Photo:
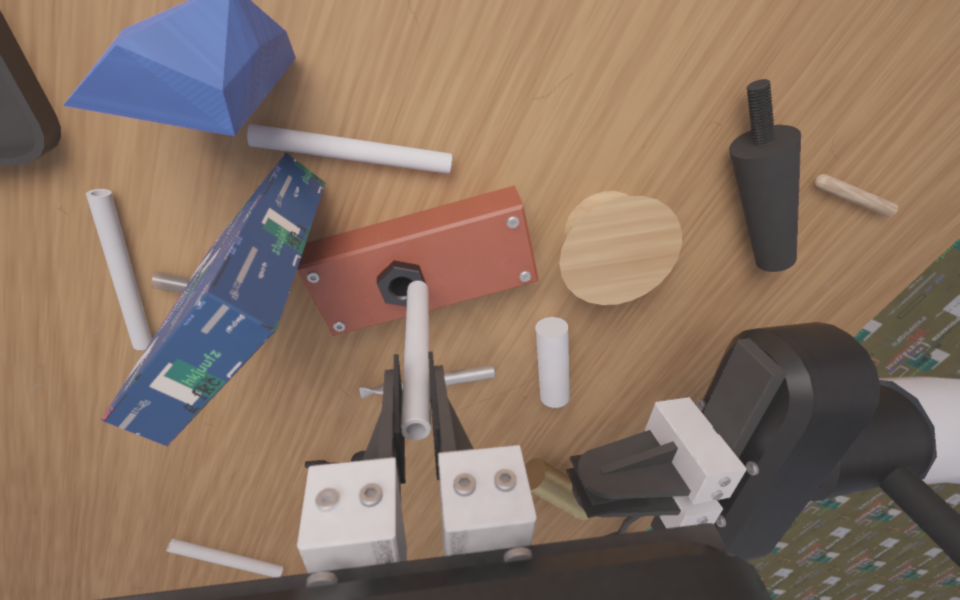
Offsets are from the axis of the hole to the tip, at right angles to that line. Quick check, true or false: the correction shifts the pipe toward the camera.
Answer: False
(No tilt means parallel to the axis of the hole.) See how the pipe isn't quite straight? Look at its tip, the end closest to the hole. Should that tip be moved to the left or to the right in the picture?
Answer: Left
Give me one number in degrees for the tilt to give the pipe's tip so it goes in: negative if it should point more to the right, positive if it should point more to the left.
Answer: +2°
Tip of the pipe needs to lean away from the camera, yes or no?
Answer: No
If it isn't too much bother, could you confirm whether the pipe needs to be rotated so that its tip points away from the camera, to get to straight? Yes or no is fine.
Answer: No
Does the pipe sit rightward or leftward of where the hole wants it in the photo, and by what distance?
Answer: Rightward, 6.1 mm
